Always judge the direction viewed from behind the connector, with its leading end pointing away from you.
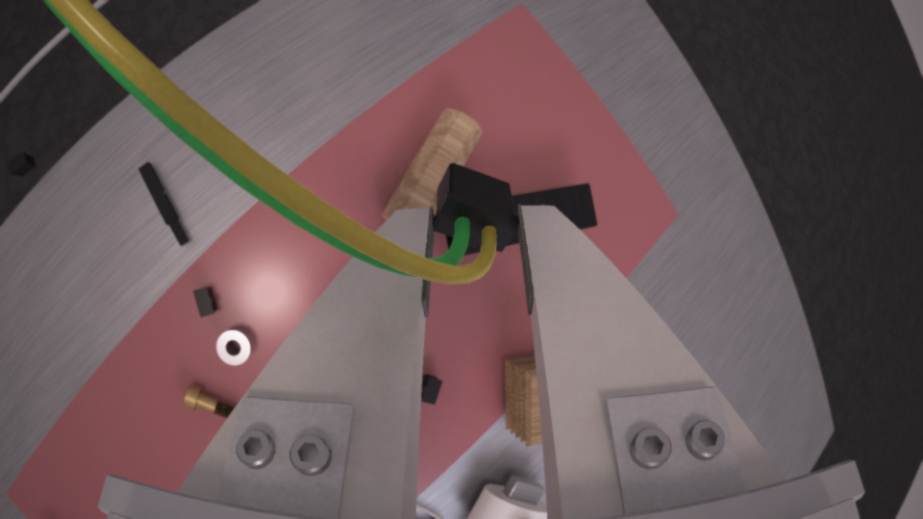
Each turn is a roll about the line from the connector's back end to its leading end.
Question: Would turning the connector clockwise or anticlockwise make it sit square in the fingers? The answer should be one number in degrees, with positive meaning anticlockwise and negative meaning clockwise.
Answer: 26

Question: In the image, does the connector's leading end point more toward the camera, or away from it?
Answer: away
